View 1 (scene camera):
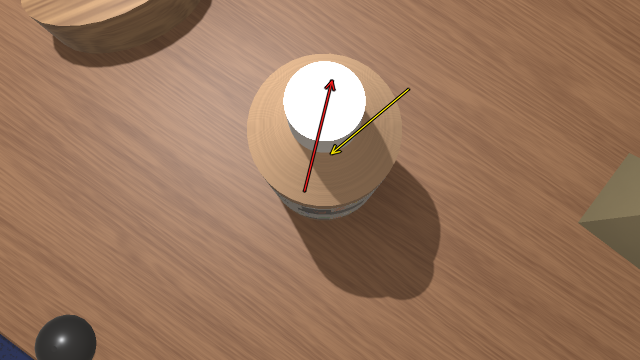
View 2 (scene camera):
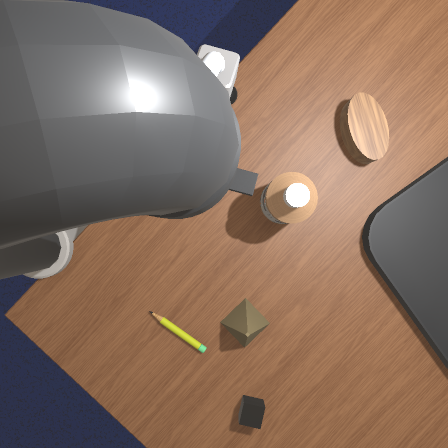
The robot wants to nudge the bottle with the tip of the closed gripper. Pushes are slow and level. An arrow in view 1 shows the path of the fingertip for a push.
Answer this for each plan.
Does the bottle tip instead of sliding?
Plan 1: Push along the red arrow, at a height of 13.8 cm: Yes.
